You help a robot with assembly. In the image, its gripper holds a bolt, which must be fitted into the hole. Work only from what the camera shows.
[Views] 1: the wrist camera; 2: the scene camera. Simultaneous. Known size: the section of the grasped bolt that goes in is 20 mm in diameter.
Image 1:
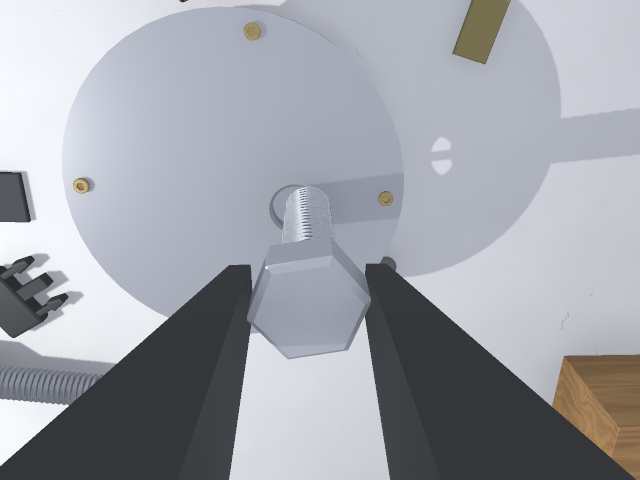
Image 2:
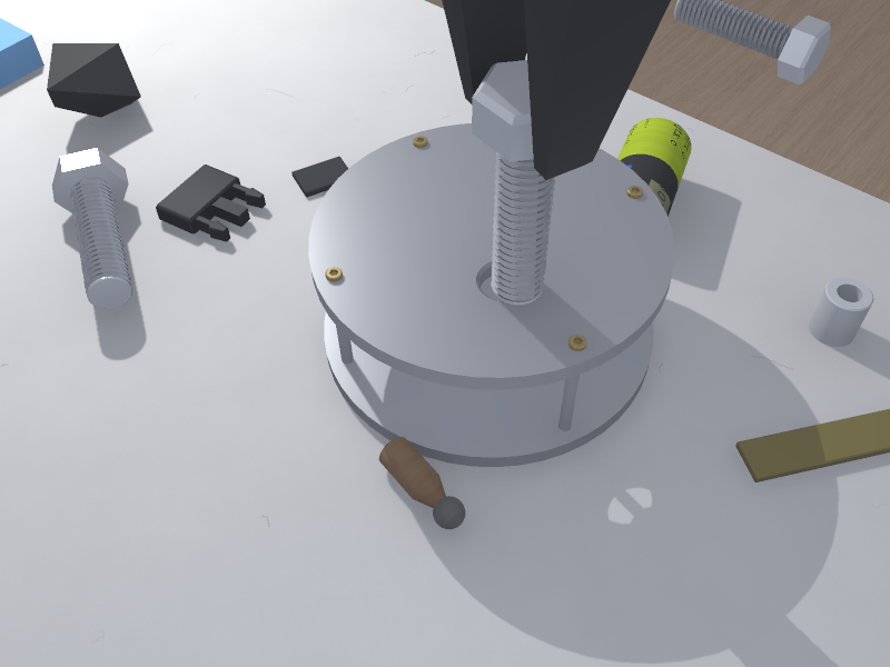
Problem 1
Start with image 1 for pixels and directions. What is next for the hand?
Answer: Shift the bolt 5.6 mm left and 1.6 mm away from the camera. Then slide it straight in.
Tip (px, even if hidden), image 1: [308, 206]
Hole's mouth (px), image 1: [295, 209]
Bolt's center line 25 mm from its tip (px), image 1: [308, 228]
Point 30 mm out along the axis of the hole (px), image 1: [293, 236]
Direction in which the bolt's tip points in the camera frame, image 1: [-0.04, -0.40, 0.92]
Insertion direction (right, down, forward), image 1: [-0.04, -0.40, 0.92]
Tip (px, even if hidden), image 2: [517, 287]
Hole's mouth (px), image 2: [506, 280]
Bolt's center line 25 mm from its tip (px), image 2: [520, 239]
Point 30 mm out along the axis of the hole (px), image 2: [509, 221]
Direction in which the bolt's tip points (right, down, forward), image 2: [0.01, 0.65, 0.76]
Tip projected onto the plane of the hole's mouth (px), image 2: [517, 288]
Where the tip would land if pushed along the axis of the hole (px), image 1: [308, 206]
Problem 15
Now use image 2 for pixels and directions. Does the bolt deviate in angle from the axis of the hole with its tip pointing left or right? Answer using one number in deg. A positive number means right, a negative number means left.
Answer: 0.0
